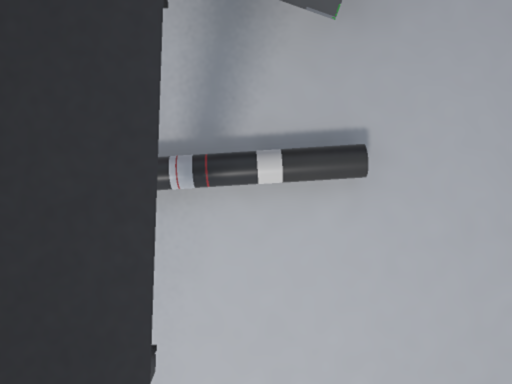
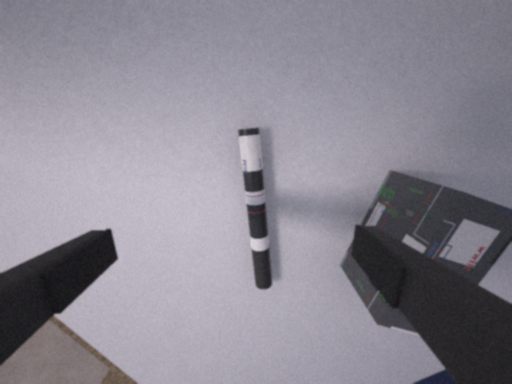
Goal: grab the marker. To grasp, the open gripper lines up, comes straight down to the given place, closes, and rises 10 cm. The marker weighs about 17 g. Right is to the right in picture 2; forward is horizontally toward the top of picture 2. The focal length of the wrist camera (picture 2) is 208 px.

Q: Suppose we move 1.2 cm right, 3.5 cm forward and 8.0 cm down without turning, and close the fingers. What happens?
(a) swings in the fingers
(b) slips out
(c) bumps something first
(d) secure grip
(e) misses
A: d

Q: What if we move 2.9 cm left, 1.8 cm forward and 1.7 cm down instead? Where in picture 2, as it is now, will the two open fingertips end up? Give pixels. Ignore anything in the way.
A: (72, 195) and (285, 192)

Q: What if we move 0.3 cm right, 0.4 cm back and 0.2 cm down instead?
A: (126, 249) and (355, 246)
